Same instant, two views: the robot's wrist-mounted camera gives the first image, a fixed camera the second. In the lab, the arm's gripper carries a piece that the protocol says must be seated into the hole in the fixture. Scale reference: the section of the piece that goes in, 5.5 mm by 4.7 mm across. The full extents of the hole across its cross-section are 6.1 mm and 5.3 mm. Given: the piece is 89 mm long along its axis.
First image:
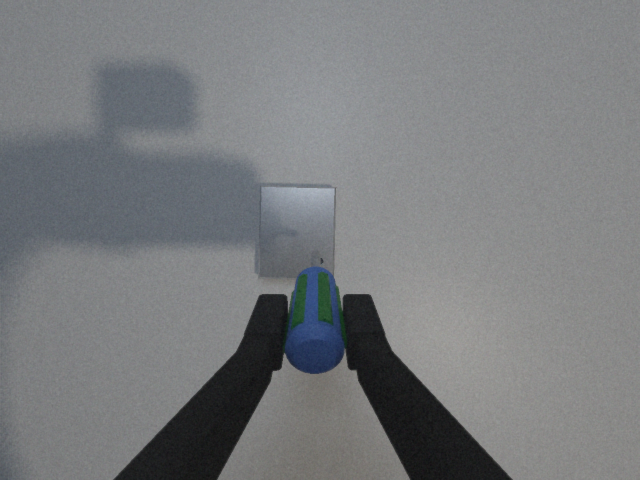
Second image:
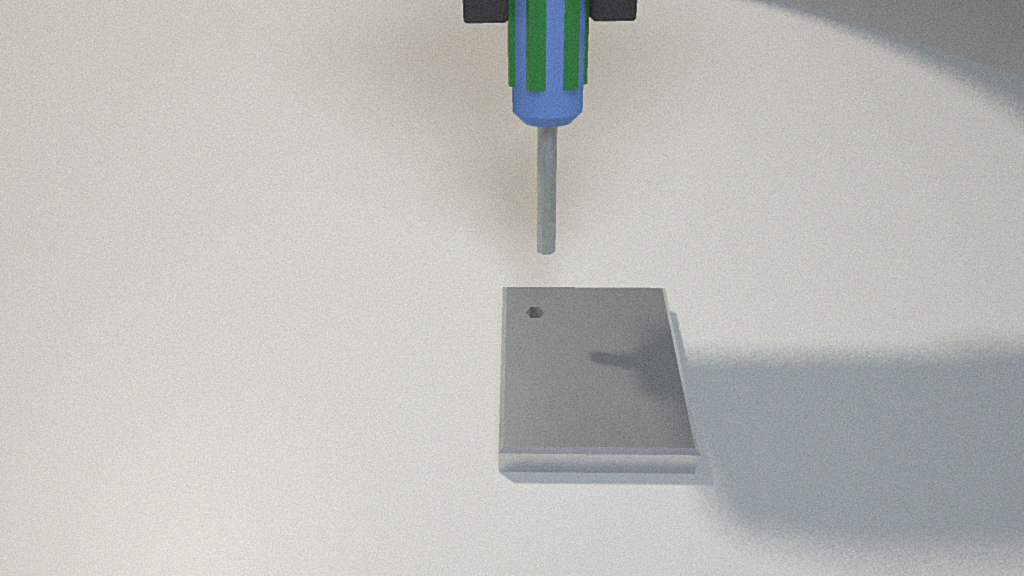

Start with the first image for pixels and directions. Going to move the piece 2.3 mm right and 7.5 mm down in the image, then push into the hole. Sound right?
Not yet. Swing the piece's back end 17° up in the image, pivoting on its leading end. Then make that move, and guide it straight in.
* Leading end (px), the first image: (315, 253)
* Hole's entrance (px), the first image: (319, 261)
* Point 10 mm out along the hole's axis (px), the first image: (319, 262)
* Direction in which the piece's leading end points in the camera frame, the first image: [-0.01, -0.31, 0.95]
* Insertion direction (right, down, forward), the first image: [0.00, -0.01, 1.00]
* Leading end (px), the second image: (546, 252)
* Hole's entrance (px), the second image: (535, 312)
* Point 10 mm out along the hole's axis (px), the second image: (535, 290)
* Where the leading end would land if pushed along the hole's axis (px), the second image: (543, 328)
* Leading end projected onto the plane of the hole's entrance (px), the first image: (316, 251)
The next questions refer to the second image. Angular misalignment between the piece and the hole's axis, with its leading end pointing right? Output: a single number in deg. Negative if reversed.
2
